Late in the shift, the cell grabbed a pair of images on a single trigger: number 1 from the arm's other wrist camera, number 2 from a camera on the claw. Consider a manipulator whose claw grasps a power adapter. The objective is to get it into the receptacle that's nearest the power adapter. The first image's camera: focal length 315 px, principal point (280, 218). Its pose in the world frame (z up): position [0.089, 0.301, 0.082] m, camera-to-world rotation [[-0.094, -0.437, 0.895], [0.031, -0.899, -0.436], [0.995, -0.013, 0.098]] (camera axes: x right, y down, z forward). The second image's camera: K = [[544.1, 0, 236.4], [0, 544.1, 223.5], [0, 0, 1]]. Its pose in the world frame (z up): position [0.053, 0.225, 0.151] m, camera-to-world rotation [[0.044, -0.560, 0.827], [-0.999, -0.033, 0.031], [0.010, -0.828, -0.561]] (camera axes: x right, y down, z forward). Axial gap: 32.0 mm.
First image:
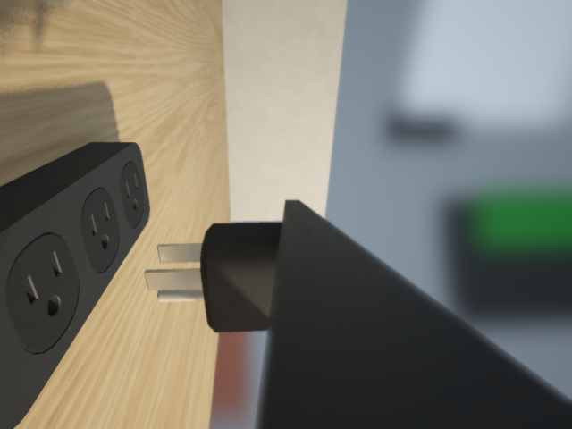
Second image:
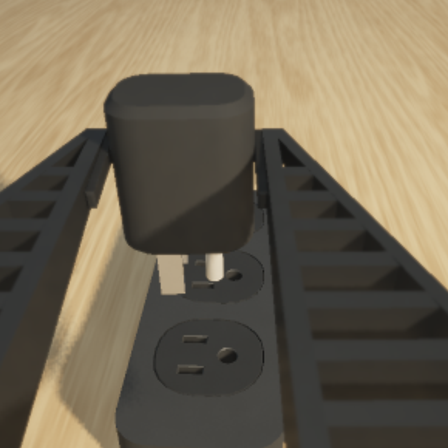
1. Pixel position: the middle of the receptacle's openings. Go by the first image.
(48, 291)
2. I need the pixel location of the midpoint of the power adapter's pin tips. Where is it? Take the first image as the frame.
(156, 279)
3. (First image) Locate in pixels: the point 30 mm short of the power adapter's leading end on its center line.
(254, 276)
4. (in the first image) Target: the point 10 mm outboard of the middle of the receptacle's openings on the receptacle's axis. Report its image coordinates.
(83, 289)
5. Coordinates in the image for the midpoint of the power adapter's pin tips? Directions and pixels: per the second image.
(193, 277)
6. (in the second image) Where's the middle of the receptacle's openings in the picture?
(209, 354)
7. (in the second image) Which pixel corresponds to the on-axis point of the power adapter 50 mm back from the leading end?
(181, 110)
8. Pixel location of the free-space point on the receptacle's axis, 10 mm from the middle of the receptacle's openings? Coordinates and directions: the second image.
(208, 331)
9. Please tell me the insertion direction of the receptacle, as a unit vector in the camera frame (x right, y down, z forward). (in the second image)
[-0.01, 0.83, 0.56]
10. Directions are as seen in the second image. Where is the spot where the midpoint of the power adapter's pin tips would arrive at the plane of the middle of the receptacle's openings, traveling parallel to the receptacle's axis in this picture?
(197, 356)
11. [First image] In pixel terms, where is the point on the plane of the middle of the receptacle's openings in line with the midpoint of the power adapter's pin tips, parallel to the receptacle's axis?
(43, 283)
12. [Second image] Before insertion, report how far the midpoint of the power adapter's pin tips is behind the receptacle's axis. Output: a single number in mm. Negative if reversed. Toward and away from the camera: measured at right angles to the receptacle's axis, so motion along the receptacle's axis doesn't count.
-0.4
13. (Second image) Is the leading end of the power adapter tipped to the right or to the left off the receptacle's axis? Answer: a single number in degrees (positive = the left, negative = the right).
-1
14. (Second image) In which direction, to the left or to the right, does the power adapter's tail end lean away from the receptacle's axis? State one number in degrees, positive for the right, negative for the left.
-1
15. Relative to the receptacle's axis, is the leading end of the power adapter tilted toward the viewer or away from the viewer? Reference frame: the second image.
away
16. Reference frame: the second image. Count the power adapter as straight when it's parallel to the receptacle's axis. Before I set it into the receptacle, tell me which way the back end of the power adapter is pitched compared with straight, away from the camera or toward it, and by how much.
Toward the camera by 2°
